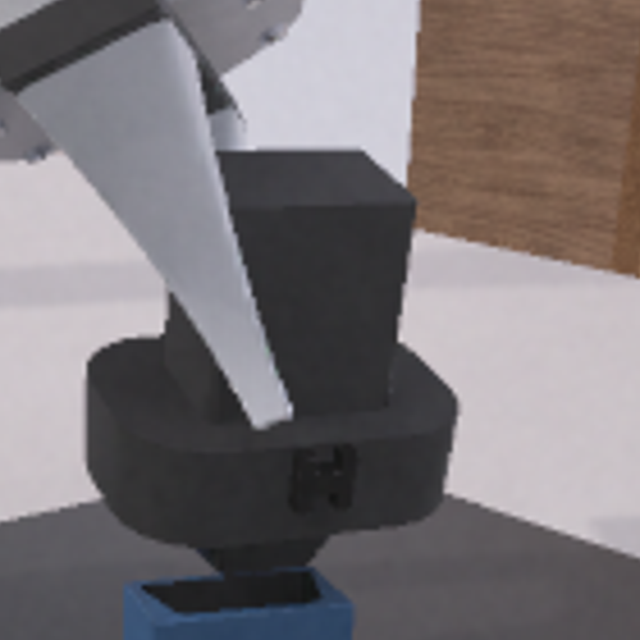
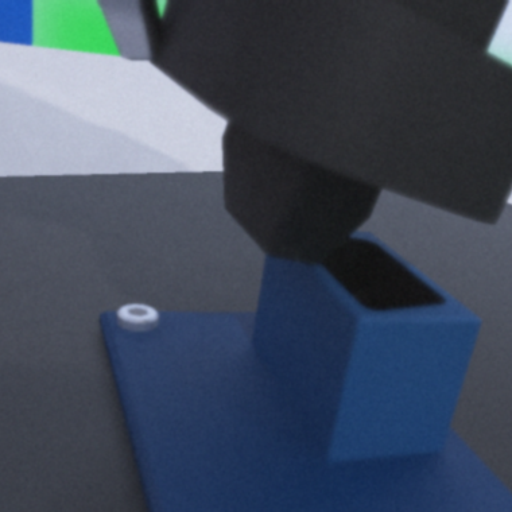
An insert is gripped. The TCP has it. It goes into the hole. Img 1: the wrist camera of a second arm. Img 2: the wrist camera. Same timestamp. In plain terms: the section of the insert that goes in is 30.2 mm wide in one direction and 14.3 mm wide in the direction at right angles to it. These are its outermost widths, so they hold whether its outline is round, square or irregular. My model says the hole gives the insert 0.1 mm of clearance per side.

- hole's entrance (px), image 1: (238, 592)
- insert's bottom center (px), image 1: (257, 556)
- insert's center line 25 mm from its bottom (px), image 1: (271, 425)
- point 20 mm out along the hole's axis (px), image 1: (241, 474)
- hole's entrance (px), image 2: (366, 267)
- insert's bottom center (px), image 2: (272, 236)
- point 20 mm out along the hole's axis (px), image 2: (396, 130)
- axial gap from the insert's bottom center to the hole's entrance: 1.3 mm
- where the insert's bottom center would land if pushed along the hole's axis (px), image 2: (270, 244)
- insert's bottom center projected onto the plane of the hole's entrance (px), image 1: (257, 563)
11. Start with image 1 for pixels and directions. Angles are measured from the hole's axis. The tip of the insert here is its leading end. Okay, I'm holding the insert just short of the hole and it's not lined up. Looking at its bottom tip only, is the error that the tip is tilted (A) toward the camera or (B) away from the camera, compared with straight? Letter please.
B
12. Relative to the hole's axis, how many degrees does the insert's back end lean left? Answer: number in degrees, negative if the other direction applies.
-3.5
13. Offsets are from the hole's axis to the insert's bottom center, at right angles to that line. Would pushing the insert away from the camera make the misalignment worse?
Yes
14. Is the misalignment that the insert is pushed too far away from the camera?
Yes
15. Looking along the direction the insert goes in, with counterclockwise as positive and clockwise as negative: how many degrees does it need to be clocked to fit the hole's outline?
-2.5°
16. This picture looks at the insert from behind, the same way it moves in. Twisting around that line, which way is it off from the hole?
Counterclockwise.
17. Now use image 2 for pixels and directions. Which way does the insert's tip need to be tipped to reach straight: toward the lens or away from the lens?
Away from the lens, by 4.8°.
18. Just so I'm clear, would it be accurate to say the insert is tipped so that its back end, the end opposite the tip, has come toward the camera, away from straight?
No
